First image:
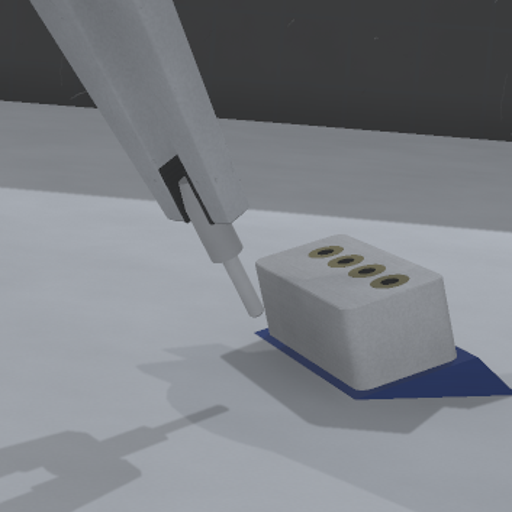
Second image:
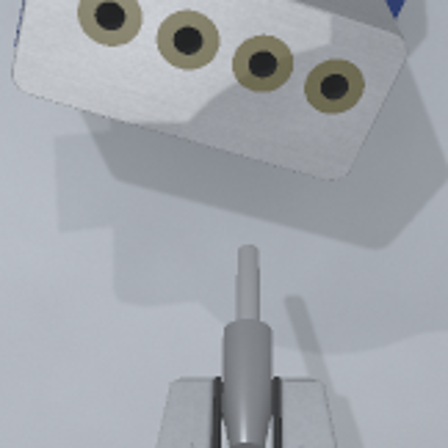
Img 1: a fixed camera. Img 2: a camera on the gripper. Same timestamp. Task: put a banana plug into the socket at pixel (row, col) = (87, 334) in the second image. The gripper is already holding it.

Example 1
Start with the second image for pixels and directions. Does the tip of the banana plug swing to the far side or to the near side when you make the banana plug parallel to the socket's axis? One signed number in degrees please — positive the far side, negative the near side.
15.0
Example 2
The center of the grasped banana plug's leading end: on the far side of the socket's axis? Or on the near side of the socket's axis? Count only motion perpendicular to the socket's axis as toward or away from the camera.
far side
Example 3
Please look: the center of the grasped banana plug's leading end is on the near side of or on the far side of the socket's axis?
far side
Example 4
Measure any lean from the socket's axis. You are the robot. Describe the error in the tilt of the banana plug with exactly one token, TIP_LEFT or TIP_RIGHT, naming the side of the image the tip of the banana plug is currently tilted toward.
TIP_RIGHT
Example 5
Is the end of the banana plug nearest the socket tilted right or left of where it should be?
right
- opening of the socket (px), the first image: [389, 281]
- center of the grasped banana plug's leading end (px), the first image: [257, 314]
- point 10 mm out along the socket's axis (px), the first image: [382, 243]
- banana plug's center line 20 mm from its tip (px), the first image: [223, 246]
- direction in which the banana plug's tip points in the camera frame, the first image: [0.43, 0.84, 0.33]
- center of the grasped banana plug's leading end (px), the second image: [248, 249]
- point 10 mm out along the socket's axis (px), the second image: [342, 115]
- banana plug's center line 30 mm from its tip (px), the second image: [247, 394]
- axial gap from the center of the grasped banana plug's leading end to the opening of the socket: 1.6 mm
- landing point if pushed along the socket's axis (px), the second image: [248, 244]
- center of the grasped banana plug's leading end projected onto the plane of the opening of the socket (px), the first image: [259, 320]
